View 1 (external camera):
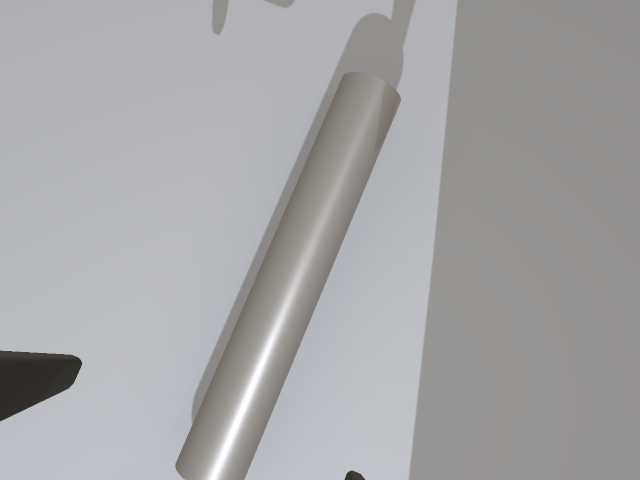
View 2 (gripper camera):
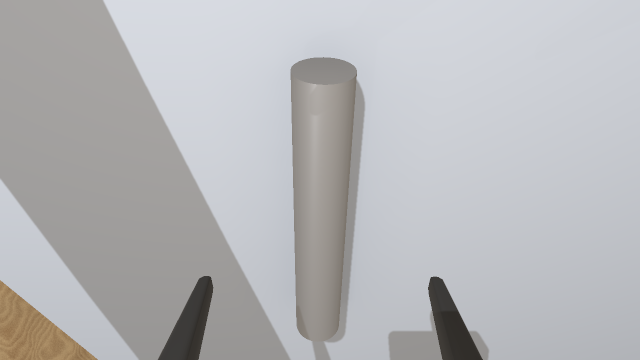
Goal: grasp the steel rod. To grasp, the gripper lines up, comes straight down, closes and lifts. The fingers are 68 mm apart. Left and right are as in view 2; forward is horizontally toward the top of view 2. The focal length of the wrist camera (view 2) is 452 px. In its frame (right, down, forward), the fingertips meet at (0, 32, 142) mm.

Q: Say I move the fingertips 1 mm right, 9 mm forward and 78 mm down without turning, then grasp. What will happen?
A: It swings in the fingers, since they grip too far from its center of mass.

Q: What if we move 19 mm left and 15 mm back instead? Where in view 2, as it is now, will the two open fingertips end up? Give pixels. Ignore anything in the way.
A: (162, 311) and (366, 312)

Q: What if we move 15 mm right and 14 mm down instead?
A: (265, 250) and (467, 250)

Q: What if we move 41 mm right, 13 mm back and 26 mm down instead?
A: (340, 252) and (520, 252)
